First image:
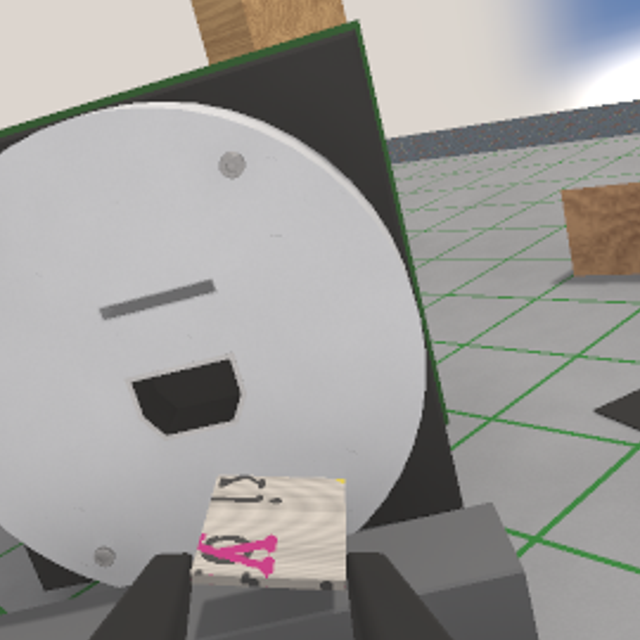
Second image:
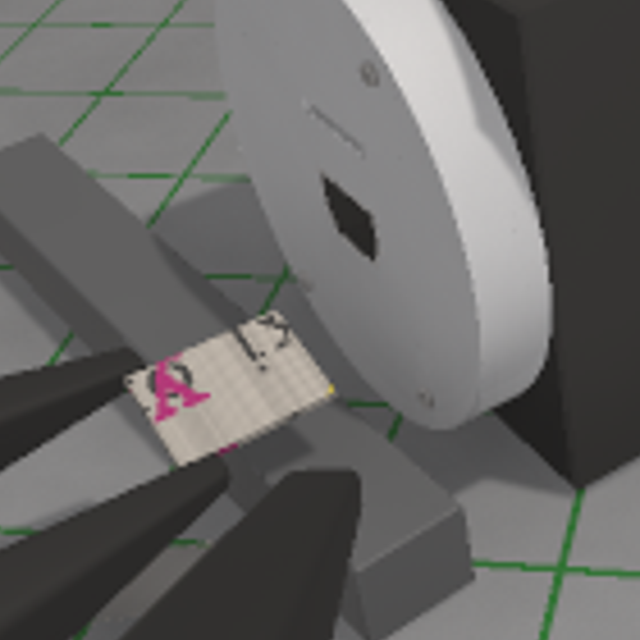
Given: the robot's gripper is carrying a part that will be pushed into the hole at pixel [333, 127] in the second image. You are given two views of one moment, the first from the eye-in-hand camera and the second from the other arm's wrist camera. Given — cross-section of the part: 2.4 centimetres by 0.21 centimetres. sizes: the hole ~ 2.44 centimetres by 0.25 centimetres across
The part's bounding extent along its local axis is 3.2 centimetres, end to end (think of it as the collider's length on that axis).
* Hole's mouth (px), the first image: (156, 301)
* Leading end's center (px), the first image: (281, 481)
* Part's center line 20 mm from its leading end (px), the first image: (273, 539)
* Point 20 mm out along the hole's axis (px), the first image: (133, 332)
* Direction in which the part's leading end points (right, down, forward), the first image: [0.09, -0.37, 0.92]
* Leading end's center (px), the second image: (305, 353)
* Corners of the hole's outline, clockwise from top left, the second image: (304, 100), (361, 146), (363, 157), (306, 110)
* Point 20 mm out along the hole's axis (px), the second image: (241, 164)
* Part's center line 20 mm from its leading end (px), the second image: (211, 397)
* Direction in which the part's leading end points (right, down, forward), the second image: [0.79, -0.36, 0.49]
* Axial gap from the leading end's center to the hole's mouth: 22.2 mm
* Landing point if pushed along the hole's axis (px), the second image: (403, 306)
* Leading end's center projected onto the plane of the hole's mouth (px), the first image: (287, 430)
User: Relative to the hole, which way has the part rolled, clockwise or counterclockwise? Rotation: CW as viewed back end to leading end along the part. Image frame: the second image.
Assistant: Clockwise
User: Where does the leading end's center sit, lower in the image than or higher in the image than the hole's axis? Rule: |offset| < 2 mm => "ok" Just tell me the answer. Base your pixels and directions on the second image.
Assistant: Lower
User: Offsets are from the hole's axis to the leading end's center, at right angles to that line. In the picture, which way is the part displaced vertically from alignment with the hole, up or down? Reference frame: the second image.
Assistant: Down
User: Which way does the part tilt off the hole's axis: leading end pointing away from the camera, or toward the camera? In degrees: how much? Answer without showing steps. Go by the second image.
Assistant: 0 degrees
